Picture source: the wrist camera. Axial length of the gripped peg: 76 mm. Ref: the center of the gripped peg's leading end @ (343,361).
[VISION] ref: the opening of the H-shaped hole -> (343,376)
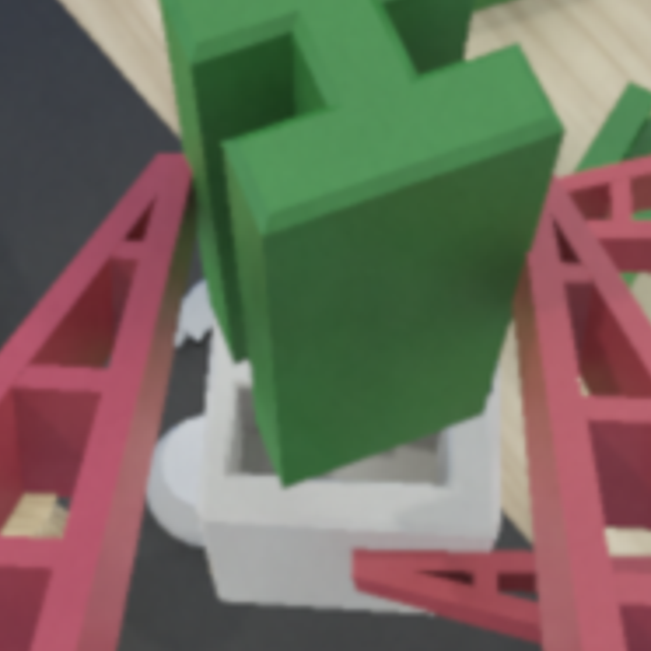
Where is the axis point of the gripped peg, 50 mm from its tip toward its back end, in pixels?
(350,184)
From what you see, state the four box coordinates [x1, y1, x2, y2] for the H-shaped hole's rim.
[230, 275, 450, 484]
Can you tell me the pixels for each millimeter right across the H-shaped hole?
6.5
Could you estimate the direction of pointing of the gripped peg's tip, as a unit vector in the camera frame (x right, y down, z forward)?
[0.02, 0.43, 0.90]
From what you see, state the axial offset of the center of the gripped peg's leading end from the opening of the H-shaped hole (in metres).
0.0251 m
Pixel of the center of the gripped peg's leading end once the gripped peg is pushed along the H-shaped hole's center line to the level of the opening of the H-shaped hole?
(341,423)
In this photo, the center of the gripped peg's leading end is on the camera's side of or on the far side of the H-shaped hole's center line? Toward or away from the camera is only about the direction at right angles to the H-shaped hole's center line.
Camera's side
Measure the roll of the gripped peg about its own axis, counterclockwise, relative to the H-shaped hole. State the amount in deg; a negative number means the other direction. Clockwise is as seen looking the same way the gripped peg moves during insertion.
25
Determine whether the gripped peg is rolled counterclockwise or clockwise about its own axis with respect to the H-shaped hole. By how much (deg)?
Counterclockwise, 25°
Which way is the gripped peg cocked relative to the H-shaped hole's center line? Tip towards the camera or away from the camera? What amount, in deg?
0°
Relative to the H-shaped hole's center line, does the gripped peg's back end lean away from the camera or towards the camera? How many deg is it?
0°
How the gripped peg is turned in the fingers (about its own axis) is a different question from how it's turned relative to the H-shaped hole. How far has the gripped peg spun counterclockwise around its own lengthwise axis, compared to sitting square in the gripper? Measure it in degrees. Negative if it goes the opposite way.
25
